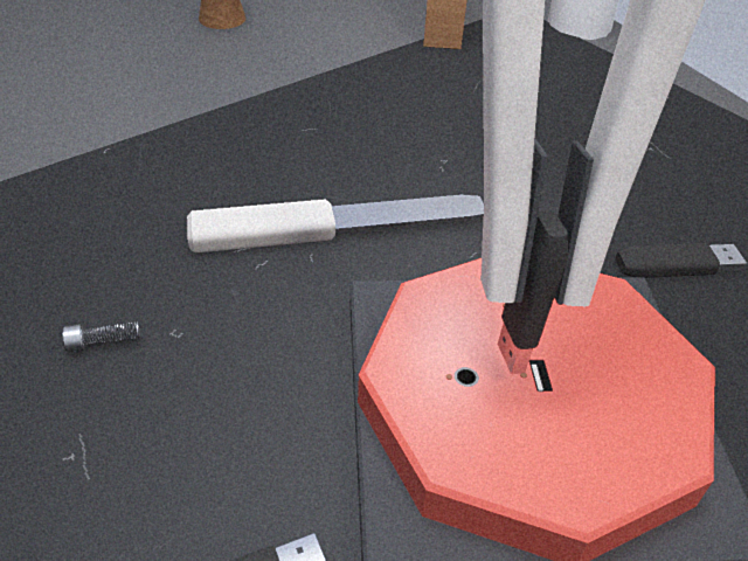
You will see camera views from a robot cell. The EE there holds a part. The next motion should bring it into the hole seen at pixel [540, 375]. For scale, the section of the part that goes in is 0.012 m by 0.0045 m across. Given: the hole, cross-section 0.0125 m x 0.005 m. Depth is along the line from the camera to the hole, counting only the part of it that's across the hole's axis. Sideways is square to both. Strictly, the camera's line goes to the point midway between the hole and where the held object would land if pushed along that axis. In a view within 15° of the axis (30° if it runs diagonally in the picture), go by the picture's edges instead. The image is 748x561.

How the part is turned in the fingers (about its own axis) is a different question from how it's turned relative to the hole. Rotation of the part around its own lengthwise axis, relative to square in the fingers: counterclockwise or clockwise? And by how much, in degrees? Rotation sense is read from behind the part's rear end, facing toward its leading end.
Counterclockwise, 13°
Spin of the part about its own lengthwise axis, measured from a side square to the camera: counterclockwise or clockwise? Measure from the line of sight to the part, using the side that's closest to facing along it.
Counterclockwise
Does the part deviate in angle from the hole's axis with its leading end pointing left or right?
Left
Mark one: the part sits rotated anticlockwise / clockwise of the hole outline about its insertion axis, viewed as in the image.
anticlockwise
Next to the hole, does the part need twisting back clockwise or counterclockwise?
clockwise
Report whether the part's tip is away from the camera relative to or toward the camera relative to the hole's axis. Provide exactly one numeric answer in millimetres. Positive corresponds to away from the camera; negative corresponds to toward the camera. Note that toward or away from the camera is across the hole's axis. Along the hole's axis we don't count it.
-4
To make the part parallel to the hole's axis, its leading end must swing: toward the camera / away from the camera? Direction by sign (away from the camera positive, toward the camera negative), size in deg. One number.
1
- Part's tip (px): (510, 358)
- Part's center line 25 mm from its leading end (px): (529, 298)
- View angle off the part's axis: 42°
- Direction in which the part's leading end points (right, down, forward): [-0.07, 0.72, 0.69]
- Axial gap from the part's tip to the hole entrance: 9 mm
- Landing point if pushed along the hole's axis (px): (506, 376)
